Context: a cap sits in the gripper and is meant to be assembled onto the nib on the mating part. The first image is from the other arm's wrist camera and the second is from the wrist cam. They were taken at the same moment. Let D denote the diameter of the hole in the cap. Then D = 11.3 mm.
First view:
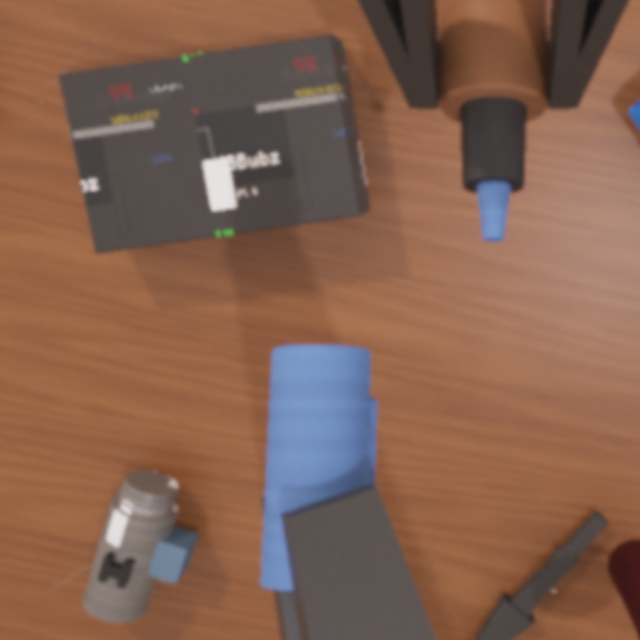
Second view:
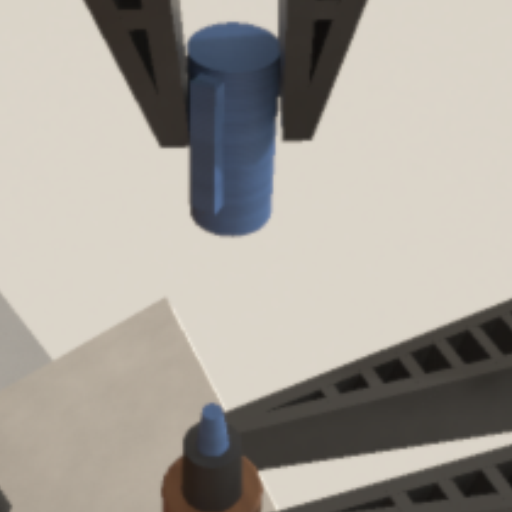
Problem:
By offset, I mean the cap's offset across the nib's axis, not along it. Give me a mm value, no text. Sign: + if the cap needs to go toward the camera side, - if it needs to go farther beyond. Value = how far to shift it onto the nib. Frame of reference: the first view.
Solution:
-11
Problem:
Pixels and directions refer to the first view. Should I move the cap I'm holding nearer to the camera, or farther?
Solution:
I should move it farther.
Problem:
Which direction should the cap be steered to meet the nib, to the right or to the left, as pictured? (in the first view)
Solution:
It should be steered to the right.
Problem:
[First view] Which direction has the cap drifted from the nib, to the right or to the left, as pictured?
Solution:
It has drifted to the left.
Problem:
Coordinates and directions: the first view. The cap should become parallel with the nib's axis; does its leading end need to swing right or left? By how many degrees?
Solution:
0 degrees
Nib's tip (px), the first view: [493, 239]
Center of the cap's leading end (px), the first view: [322, 349]
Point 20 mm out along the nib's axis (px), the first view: [493, 368]
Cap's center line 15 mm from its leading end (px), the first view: [317, 462]
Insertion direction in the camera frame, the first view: [0.00, -0.98, 0.20]
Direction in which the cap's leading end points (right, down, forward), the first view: [0.00, -0.98, 0.20]
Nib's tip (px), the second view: [212, 411]
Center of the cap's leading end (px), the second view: [230, 211]
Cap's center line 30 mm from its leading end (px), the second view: [234, 48]
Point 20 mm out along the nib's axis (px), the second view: [212, 325]
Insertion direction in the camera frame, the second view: [-0.02, 0.69, 0.73]
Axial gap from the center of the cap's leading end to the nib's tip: 19 mm
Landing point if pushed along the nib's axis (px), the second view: [228, 291]
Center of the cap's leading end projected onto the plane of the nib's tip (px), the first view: [327, 217]
